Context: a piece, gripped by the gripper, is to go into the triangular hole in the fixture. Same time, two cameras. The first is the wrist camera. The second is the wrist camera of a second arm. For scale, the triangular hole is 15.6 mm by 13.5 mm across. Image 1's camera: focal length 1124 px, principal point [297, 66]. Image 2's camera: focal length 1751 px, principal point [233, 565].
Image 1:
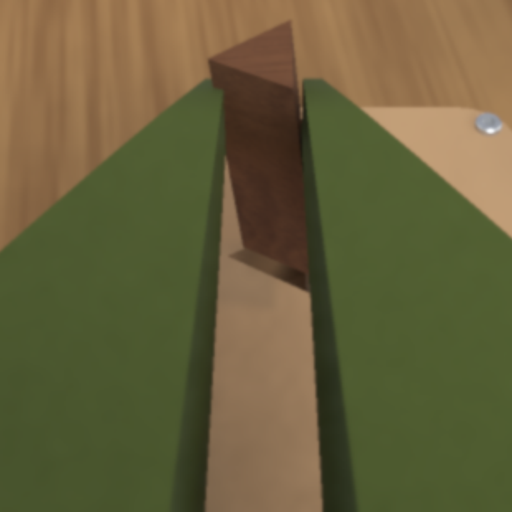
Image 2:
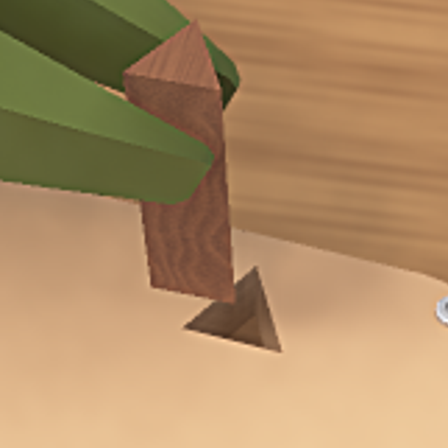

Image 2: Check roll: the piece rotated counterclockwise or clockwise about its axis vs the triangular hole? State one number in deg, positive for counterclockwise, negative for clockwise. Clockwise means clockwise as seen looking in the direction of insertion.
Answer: 0
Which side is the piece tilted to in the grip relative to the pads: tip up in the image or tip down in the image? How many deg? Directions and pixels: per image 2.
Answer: 6° down
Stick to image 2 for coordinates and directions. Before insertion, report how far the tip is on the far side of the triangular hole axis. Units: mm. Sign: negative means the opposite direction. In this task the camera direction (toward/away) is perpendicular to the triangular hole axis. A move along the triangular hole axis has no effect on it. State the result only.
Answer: 0.6
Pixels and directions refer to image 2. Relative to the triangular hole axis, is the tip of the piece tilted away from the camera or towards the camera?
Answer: Towards
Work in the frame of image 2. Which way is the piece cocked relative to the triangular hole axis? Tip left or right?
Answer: Right
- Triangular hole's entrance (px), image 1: [281, 255]
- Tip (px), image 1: [289, 244]
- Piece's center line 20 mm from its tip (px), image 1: [278, 162]
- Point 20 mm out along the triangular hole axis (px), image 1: [282, 172]
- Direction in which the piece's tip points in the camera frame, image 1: [0.08, 0.70, 0.71]
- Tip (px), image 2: [200, 276]
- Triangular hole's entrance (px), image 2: [240, 315]
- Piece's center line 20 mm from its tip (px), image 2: [191, 181]
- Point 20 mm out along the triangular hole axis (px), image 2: [241, 239]
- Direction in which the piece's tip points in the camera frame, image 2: [0.04, 0.49, 0.87]
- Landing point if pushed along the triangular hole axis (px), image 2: [201, 312]
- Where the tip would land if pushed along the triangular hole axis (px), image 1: [288, 283]
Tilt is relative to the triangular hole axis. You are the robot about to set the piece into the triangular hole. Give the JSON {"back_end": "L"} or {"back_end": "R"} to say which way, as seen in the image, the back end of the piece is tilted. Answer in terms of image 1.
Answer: {"back_end": "L"}
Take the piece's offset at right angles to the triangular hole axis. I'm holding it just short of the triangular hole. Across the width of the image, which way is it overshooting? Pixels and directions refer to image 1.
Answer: To the right.
